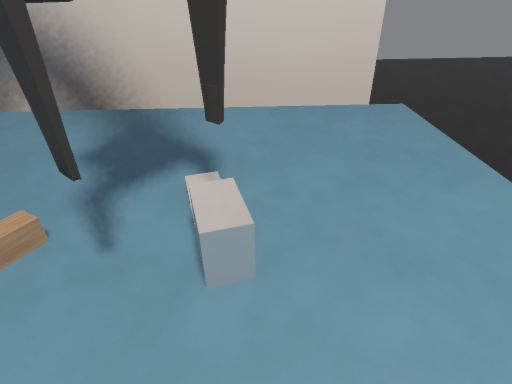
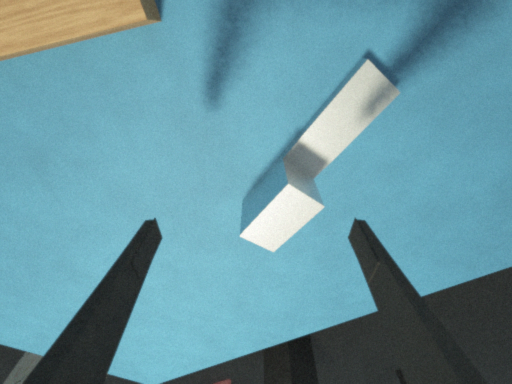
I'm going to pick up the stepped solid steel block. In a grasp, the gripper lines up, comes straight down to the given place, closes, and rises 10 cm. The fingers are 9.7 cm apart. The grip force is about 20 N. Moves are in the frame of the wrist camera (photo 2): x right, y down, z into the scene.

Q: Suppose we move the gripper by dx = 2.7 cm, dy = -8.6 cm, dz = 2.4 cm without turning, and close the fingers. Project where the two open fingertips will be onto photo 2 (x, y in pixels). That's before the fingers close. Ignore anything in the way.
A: [220, 81] and [378, 82]

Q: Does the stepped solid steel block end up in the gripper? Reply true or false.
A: false

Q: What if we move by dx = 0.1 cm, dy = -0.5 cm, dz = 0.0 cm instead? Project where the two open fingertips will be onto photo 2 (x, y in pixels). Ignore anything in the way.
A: [160, 217] and [352, 217]

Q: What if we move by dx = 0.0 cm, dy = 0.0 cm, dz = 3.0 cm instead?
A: [179, 220] and [330, 220]

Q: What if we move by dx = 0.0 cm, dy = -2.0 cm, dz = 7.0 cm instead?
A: [196, 190] and [314, 190]

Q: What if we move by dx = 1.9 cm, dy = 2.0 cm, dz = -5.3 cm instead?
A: [143, 334] and [505, 333]

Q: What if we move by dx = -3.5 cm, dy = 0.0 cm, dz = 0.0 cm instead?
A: [89, 228] and [281, 228]

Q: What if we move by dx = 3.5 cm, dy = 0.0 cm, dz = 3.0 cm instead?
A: [233, 220] and [385, 220]

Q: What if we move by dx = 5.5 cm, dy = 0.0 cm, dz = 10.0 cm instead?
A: [262, 211] and [364, 211]

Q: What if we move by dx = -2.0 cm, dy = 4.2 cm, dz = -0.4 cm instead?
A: [114, 314] and [312, 314]
